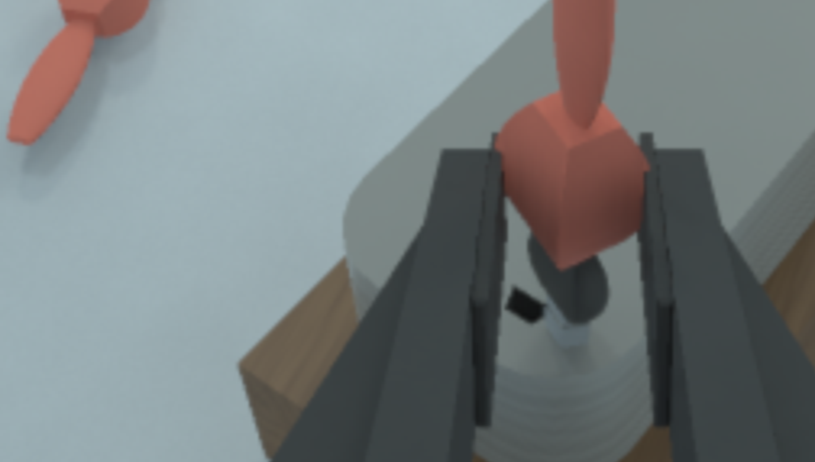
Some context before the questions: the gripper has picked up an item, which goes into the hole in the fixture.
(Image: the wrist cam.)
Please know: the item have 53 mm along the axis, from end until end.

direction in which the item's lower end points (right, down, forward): [-0.04, 0.64, 0.77]
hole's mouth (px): [526, 307]
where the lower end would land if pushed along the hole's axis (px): [564, 332]
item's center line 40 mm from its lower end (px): [581, 30]
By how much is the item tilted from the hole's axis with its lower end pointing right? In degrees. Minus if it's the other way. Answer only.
-2
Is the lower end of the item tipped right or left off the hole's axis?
left
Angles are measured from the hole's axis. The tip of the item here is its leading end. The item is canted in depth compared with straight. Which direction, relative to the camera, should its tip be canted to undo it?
Away from the camera
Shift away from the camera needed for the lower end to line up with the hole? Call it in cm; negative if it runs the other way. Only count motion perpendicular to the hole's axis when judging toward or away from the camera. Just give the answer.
0.3
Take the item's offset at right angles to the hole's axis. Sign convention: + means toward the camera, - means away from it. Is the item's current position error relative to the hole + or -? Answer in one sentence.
The error is +.
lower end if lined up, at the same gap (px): [526, 305]
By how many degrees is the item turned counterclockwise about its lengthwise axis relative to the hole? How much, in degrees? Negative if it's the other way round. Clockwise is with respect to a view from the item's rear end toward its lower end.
-23
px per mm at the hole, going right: 10.4
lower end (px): [564, 331]
